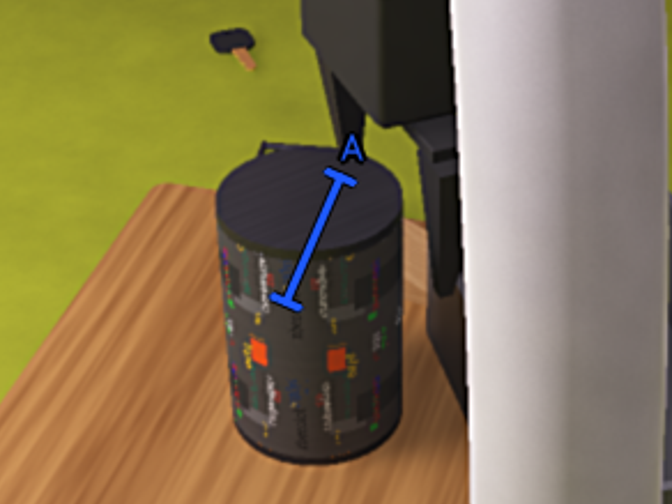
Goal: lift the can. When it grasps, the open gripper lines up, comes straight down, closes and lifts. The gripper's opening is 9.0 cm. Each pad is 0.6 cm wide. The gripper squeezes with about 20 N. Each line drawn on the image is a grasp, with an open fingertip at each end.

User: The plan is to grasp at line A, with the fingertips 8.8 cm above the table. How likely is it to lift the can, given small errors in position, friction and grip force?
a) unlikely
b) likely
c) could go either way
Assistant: b
